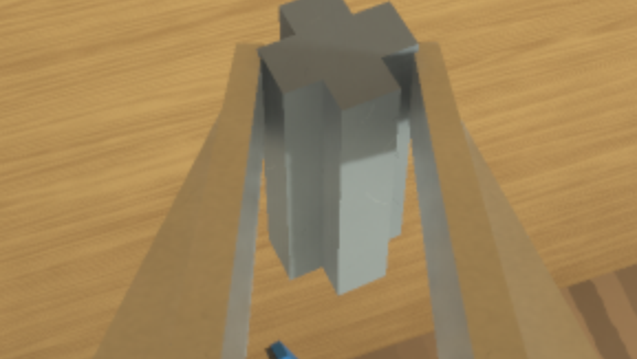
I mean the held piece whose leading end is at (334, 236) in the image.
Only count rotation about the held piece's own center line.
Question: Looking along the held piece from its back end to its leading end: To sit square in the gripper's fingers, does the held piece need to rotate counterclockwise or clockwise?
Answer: clockwise
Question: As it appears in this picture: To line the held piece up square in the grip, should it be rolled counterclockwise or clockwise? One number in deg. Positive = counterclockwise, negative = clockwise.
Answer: -25
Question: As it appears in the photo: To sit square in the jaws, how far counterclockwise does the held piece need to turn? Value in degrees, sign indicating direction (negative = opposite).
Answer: -25
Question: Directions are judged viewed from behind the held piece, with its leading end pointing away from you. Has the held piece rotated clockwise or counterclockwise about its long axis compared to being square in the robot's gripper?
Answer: counterclockwise
